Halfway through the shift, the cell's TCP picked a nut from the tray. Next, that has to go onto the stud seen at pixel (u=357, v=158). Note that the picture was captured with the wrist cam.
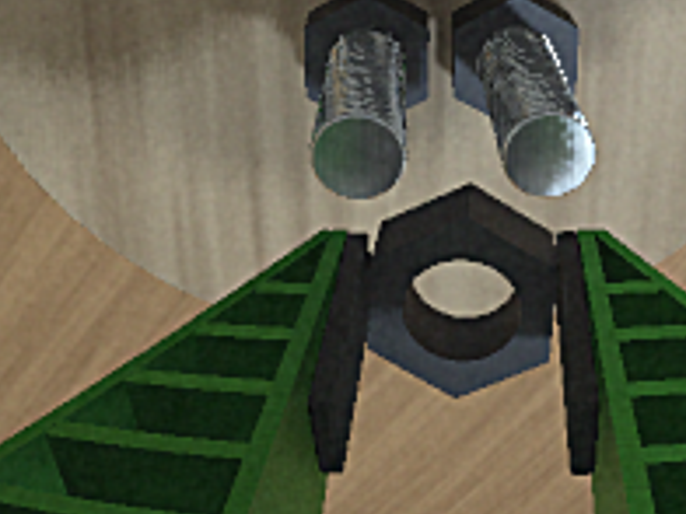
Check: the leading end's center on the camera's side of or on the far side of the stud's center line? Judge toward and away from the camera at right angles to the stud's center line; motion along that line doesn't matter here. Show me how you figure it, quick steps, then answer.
Leading end at (464, 270), stud at (357, 158)
Gap along the axis ≈ 10.7 mm
Pushed straight on, it lands at (459, 226)
Its miss has a component of 69.4 px away from the camera
Scale that way ≈ 7.26 px/mm
Offset = 69.4 / 7.26 = 9.6 mm
=> far side
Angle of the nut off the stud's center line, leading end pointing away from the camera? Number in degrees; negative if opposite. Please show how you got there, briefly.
If it were straight, the nut would be seen about 32° from end-on
It's seen about 26° from end-on
Its back end leans 32 - 26 = 6° towards the camera, so its leading end points away from the camera
=> 6
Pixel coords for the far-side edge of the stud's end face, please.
(359, 201)
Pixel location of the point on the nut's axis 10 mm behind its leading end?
(461, 311)
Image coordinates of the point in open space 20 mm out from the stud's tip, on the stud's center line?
(350, 240)
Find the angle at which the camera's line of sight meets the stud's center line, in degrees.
25
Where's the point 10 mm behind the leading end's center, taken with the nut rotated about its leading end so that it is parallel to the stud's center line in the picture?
(471, 318)
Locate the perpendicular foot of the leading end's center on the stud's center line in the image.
(354, 199)
